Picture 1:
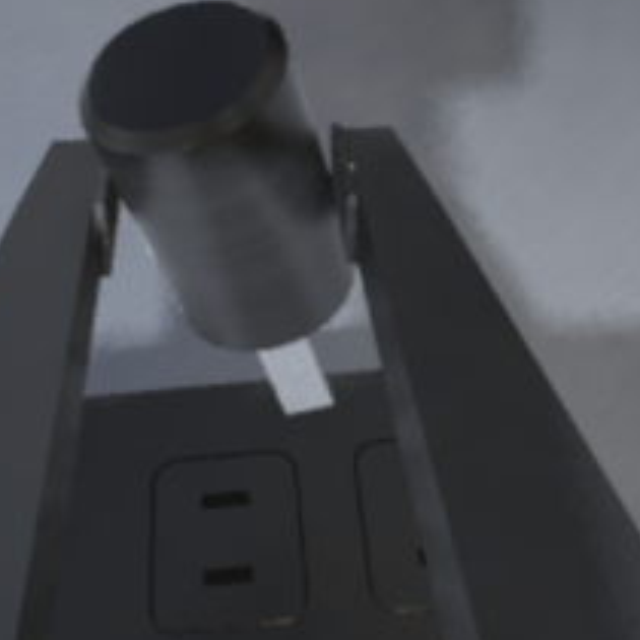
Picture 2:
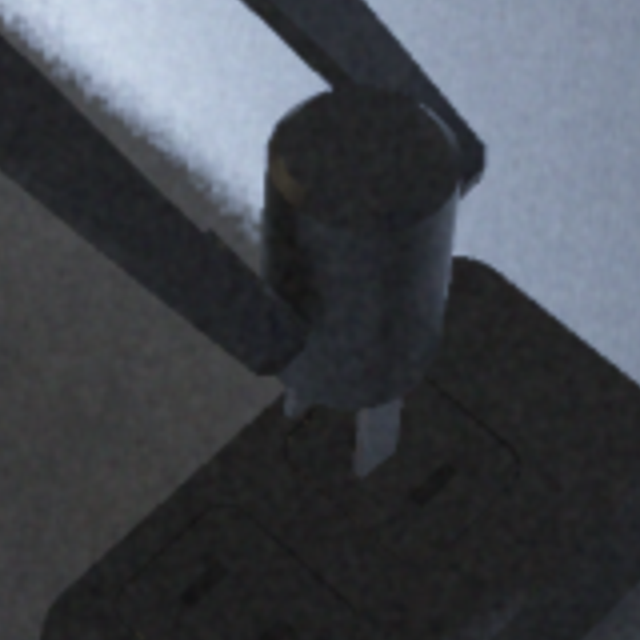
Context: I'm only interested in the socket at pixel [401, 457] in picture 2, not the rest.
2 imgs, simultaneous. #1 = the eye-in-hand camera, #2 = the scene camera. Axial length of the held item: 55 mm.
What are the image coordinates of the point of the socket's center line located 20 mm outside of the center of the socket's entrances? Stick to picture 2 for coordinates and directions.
x=393, y=389
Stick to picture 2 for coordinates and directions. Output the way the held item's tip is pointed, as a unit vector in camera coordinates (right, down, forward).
[-0.10, 0.67, 0.74]
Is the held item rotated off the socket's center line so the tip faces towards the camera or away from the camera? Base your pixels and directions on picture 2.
towards
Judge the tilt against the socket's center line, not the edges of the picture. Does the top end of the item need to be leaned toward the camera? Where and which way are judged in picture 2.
Yes
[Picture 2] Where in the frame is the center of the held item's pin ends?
x=339, y=433
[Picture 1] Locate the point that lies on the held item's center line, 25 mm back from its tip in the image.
x=257, y=251
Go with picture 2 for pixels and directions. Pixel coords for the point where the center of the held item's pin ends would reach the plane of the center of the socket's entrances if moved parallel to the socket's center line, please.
x=358, y=547
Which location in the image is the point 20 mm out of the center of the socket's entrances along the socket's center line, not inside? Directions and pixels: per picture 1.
x=213, y=466
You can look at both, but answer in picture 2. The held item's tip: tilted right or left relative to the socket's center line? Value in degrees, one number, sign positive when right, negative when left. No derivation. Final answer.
-8.3
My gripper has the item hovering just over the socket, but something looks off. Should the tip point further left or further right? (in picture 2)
Further right.
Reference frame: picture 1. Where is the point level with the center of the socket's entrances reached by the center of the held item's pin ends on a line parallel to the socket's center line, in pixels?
x=315, y=496
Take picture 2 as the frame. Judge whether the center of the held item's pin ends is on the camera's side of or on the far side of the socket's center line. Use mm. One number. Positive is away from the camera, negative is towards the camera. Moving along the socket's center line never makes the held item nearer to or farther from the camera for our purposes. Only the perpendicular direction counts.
-12.9
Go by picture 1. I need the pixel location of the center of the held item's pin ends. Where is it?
x=306, y=366
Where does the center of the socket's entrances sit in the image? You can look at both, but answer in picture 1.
x=226, y=536
